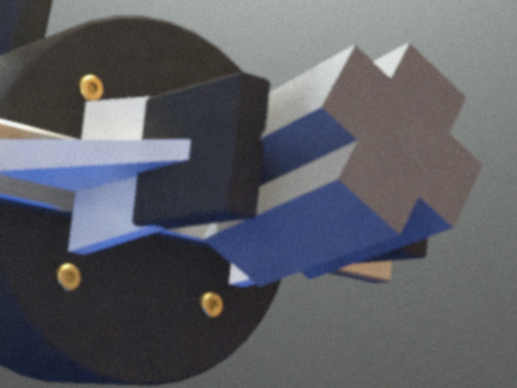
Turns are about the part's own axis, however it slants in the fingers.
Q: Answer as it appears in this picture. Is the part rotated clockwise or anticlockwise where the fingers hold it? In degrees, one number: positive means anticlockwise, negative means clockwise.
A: -30
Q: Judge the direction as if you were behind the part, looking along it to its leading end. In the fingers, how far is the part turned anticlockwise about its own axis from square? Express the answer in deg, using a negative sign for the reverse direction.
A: +30
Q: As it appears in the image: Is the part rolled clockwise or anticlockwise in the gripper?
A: Clockwise
